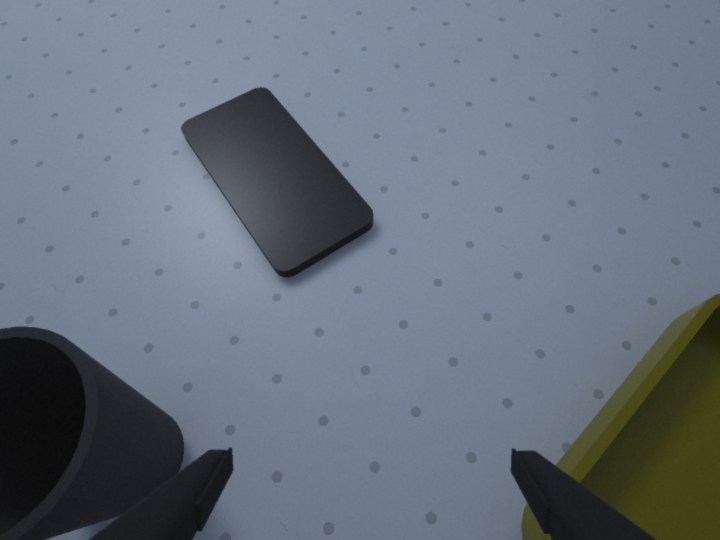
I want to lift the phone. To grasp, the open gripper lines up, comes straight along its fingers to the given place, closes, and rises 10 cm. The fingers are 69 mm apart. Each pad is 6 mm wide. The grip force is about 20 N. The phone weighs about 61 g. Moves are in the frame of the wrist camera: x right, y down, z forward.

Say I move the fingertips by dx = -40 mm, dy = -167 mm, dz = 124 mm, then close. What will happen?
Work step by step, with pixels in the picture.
Open fingertips: (225, 46) and (354, 44)
Their height above the table: 68 mm
Way in: clear.
Between the pads: nothing. They close 72 mm short of it.
Answer: The fingers miss it, and close on air.

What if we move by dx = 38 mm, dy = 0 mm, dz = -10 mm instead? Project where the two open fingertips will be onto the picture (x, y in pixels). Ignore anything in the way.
(389, 478) and (699, 480)

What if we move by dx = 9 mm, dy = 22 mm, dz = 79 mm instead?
(306, 431) and (467, 431)

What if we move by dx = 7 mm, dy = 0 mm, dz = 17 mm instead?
(273, 433) and (514, 433)

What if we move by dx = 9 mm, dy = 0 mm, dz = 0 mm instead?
(268, 459) and (546, 460)

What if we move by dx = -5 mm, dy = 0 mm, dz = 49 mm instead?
(260, 400) and (450, 400)
